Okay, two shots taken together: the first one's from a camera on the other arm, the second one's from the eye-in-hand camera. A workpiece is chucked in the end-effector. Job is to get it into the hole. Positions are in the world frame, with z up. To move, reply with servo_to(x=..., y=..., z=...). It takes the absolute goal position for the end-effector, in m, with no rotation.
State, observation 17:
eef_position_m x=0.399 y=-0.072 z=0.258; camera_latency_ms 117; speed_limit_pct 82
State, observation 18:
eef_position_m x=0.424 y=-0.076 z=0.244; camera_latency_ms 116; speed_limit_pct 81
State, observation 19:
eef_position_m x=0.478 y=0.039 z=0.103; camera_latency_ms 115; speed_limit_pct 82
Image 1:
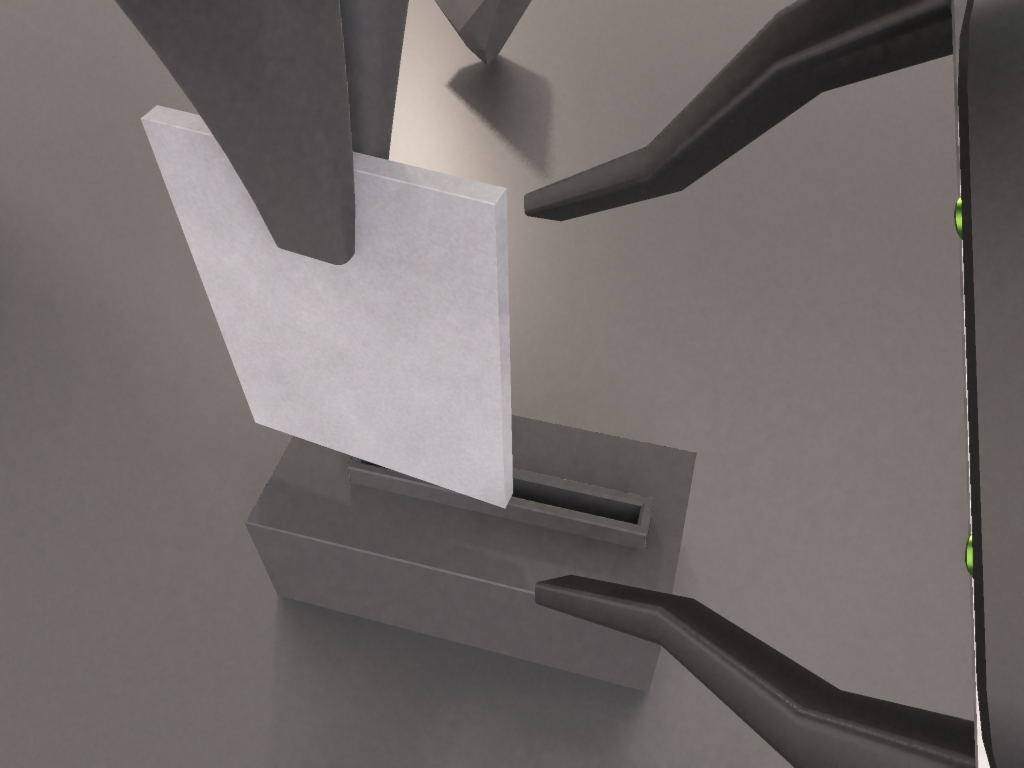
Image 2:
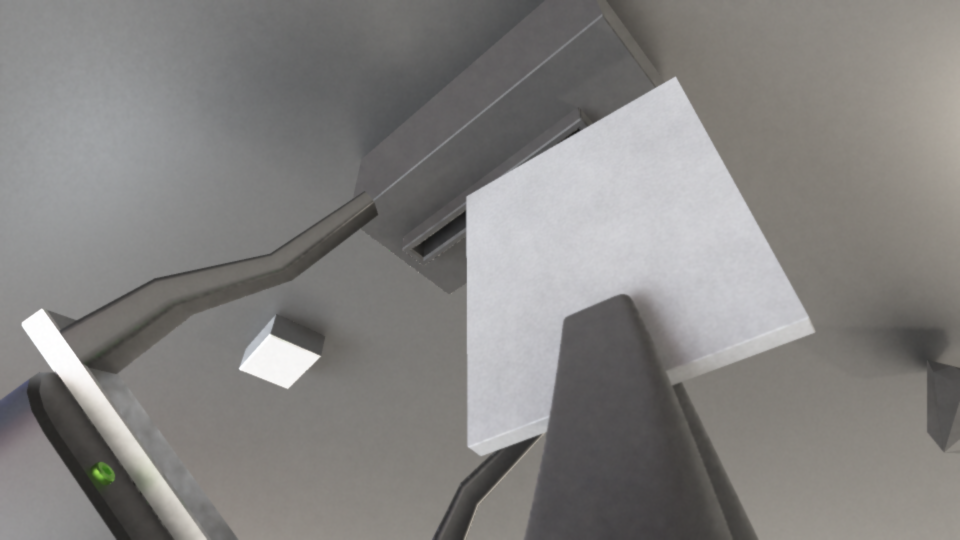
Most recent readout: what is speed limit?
82%
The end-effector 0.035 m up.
servo_to(x=0.478, y=0.039, z=0.138)
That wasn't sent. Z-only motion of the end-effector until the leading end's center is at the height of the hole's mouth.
servo_to(x=0.478, y=0.039, z=0.101)
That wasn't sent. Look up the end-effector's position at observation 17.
x=0.399 y=-0.072 z=0.258
